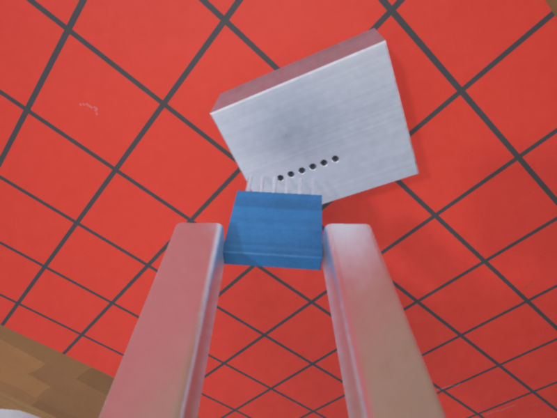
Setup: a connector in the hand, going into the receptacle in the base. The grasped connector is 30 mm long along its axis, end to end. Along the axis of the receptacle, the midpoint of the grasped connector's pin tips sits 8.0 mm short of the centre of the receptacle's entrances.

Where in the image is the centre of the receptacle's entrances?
x=307, y=168
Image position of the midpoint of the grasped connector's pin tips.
x=281, y=178
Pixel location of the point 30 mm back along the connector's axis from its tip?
x=271, y=261
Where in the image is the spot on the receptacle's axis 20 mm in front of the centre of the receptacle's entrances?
x=308, y=206
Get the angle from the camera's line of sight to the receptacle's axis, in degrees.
28°
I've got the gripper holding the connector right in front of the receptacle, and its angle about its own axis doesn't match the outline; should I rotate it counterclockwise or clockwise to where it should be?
Rotate it 24° counterclockwise.
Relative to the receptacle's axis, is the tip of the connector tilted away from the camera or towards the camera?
towards
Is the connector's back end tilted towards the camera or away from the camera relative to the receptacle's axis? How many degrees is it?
away, 8°
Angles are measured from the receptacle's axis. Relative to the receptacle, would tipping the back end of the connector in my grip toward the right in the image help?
Yes
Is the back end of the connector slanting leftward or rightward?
It slants leftward.
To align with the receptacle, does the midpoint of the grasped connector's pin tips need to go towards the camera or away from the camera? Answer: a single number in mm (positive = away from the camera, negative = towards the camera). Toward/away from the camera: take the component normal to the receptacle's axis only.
1.1
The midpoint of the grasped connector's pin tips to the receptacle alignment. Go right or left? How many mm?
right, 7.3 mm
